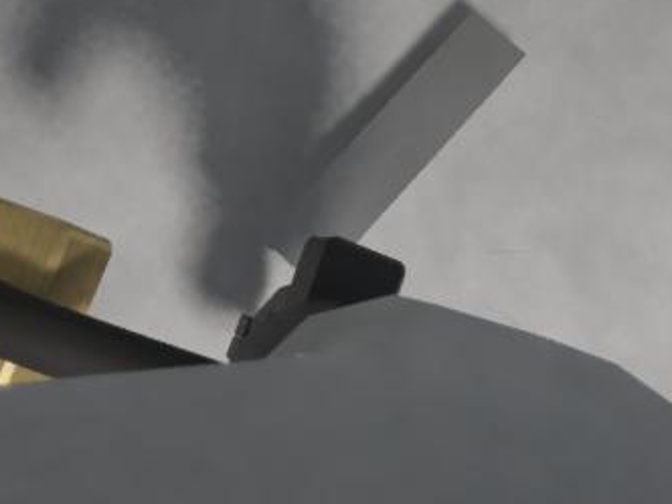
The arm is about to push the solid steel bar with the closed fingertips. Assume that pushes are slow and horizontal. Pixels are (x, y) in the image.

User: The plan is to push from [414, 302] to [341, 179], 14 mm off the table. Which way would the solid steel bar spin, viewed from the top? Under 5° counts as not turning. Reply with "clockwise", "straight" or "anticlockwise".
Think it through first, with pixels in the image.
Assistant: In the image, it goes mostly up.
The center of mass is at [393, 150].
The push's line passes left of the center of mass.
Pushing up, left of the center of mass, turns it clockwise.
Answer: clockwise
